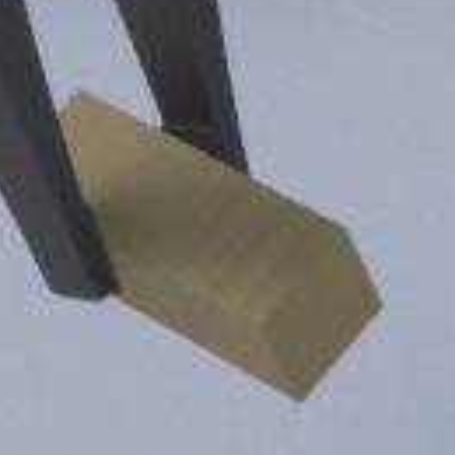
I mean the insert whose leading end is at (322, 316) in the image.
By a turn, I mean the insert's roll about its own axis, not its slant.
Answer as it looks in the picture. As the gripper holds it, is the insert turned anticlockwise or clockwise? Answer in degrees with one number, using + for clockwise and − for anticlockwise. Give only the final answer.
-21
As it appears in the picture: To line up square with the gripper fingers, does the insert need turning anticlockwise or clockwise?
clockwise
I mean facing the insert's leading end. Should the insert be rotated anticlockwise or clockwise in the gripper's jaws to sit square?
clockwise
